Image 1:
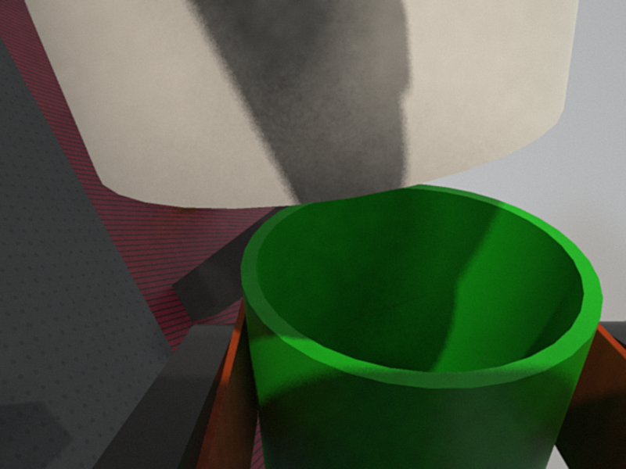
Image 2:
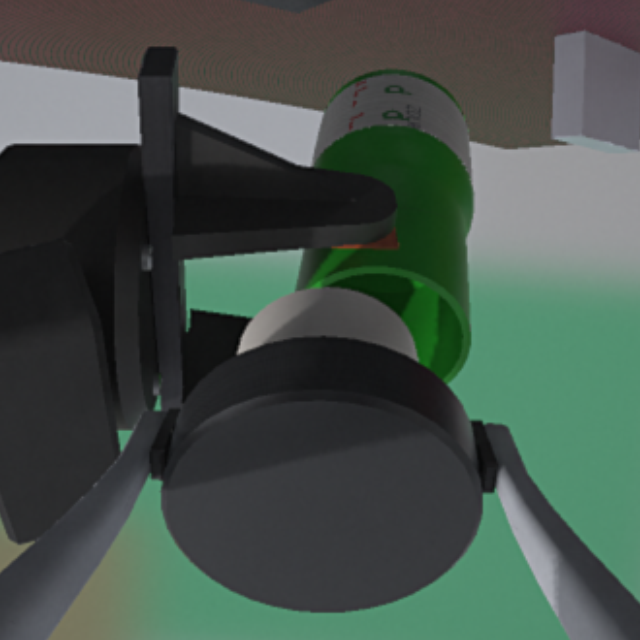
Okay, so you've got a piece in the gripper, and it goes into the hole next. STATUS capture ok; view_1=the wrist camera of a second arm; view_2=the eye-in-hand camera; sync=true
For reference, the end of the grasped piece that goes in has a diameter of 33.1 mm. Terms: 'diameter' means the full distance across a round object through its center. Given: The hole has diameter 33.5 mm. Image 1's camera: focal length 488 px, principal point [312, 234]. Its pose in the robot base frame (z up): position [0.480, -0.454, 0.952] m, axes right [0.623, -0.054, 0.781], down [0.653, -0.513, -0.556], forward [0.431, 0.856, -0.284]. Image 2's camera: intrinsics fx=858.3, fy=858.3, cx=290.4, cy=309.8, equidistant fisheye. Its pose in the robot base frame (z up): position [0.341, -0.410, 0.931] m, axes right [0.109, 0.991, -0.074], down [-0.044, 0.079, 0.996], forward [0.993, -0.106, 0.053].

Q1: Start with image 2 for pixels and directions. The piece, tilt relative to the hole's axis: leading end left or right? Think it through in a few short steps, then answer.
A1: Leading end at [327, 363]
30 mm back along its center line: [322, 484]
If it were straight, that would be at [307, 498]
The difference has a component of 14.0 px right
At about 6.69 px/mm, that's 14.0 / 6.69 = 2.1 mm
Its tail end leans asin(2.1 / 30) = 4° that way, so its leading end points left
So: left
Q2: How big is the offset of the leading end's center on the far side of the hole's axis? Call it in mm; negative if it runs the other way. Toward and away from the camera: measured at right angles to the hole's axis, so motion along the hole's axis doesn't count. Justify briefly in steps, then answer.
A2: Image 2: leading end at [327, 363], hole at [379, 340]
Image 1: leading end at [321, 116], hole at [411, 255]
Let g be the gap along the axis, d the offset away from image 2's camera, and s the offset to the right in image 2
s ≈ -9.1 mm
In image 2 it looks 4.8 mm out along the axis: 0.67 g + 0.75 d + 0.03 s = 4.8
In image 1 it looks -7.3 mm across the axis (right is positive): 0.97 d - 0.23 s = -7.3
Solving: g = 18.4 mm, d = -9.7 mm
So: -9.7
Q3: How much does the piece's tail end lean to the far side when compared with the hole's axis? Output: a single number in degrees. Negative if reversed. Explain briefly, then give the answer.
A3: If it were straight, the piece would be seen about 44° from end-on
It's seen about 37° from end-on
Its tail end leans 44 - 37 = 7° to the near side, so its leading end points to the far side
So: -7
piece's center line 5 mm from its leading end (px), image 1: [311, 43]
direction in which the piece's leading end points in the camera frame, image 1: [0.14, 0.88, 0.45]
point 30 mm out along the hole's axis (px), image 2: [369, 455]
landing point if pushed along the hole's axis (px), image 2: [336, 297]
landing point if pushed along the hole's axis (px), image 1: [324, 312]
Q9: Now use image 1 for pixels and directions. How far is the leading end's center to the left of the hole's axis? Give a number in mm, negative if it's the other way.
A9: 8.3
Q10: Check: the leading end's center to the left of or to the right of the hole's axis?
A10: left
